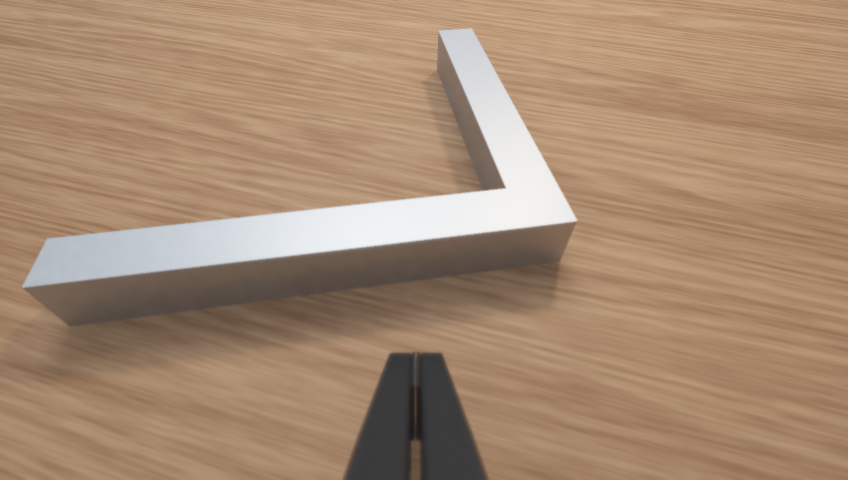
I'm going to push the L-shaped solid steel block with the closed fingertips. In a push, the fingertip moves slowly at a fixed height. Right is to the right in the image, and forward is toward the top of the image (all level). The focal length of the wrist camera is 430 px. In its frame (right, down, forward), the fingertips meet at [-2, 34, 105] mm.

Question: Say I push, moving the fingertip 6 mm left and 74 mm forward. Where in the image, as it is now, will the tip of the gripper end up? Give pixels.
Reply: [402, 176]

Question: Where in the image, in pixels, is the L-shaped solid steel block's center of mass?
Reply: [405, 180]

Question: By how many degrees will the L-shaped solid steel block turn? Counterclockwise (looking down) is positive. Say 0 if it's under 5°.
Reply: 0
